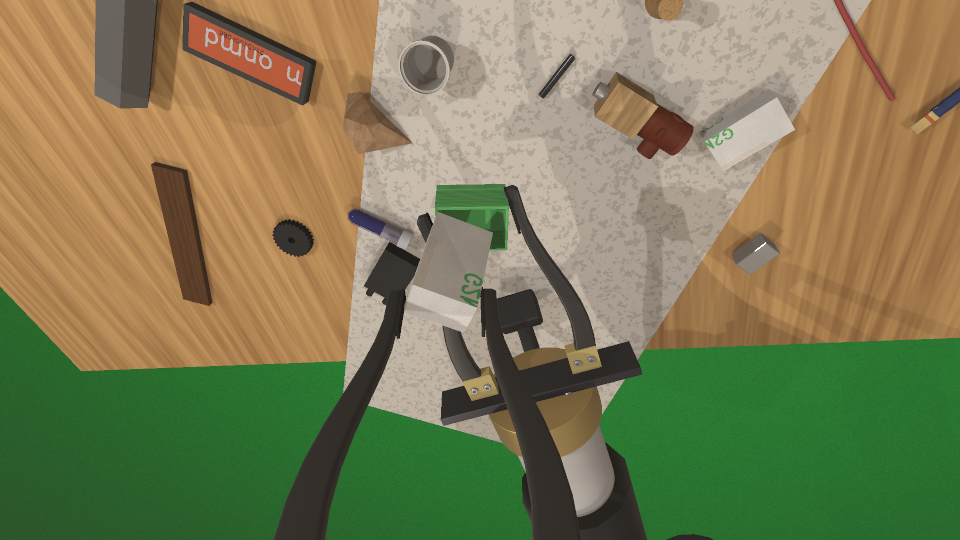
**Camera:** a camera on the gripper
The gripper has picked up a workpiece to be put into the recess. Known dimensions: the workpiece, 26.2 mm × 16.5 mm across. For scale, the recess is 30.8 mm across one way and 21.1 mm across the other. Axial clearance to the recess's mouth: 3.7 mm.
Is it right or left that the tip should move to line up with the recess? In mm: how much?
right, 5.7 mm
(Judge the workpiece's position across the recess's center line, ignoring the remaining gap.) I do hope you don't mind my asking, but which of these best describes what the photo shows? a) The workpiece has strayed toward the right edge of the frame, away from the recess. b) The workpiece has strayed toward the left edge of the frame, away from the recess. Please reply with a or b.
b
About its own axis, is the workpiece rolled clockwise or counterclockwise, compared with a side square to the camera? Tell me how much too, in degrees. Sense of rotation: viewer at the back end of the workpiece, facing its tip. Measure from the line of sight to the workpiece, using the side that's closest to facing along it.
clockwise, 6°
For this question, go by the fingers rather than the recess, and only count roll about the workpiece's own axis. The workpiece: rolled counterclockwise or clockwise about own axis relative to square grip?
clockwise
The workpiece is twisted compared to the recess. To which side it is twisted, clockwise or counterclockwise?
Clockwise
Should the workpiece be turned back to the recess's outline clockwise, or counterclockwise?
counterclockwise
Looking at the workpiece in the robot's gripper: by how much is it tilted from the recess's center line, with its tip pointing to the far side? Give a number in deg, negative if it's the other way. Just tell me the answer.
-7
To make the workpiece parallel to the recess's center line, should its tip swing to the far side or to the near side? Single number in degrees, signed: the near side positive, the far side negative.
-7
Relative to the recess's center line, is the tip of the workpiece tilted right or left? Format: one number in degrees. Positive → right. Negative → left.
10
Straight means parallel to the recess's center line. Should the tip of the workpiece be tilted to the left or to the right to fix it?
The tip should be tilted to the left.
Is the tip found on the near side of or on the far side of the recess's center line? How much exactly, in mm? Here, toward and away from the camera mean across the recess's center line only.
far side, 0.6 mm
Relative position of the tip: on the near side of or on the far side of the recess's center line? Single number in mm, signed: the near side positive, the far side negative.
-0.6
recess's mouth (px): [472, 229]
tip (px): [459, 235]
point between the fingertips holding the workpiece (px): [442, 292]
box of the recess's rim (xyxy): [437, 209, 506, 249]
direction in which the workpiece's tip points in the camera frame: [0.15, -0.67, 0.72]
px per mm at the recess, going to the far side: 1.9
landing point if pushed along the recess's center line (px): [459, 231]
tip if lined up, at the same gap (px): [472, 234]
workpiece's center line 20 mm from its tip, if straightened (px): [459, 260]
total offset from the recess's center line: 5.7 mm
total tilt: 12°
